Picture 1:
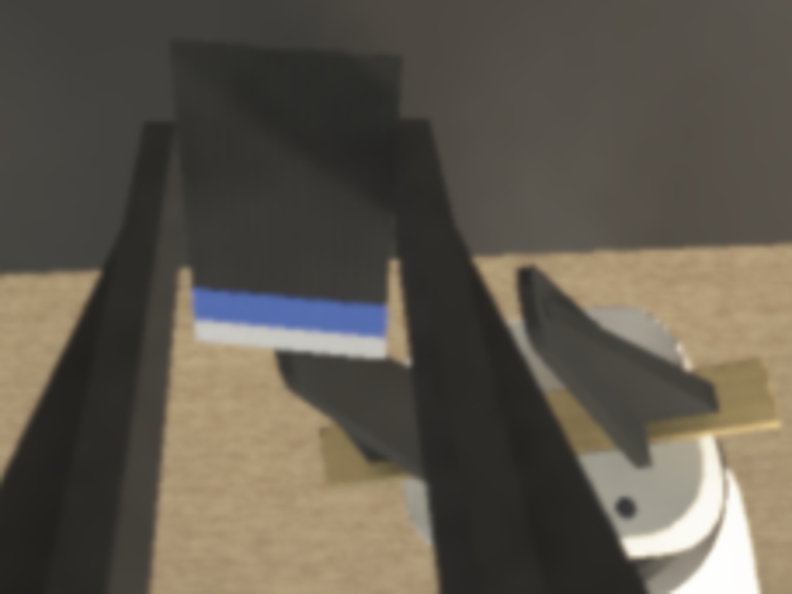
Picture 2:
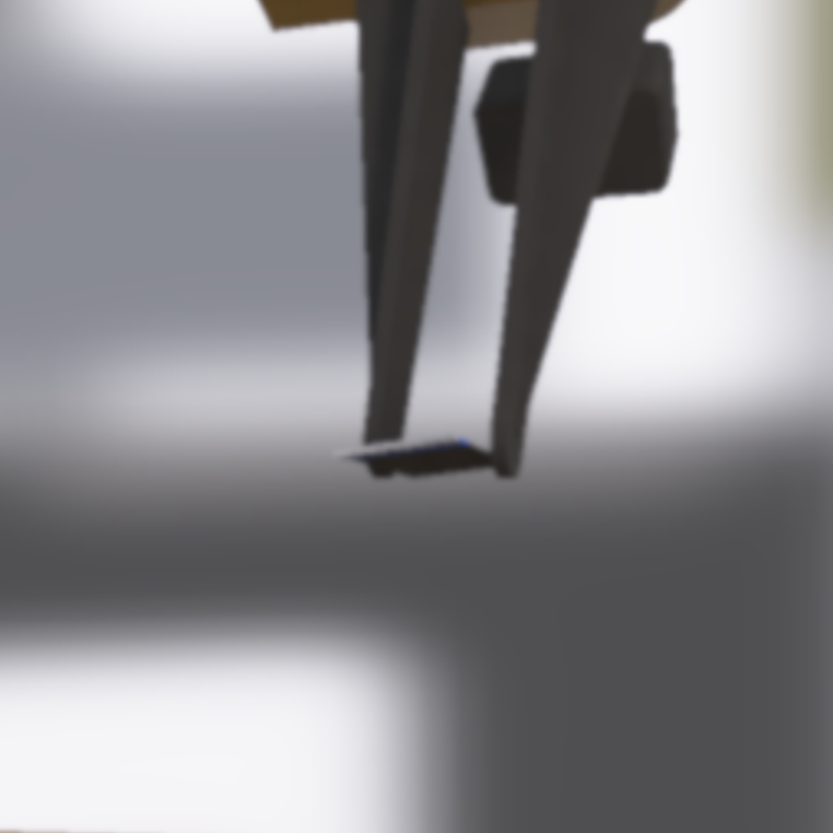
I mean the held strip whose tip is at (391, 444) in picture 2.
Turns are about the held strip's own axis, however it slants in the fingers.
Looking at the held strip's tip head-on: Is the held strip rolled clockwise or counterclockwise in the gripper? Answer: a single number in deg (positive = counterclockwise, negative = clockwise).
+7
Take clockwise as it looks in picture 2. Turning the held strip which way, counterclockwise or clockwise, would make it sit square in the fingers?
Clockwise
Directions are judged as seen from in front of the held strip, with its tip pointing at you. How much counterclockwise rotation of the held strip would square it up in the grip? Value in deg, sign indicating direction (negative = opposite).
-7
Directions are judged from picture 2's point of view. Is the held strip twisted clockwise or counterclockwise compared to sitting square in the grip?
Counterclockwise
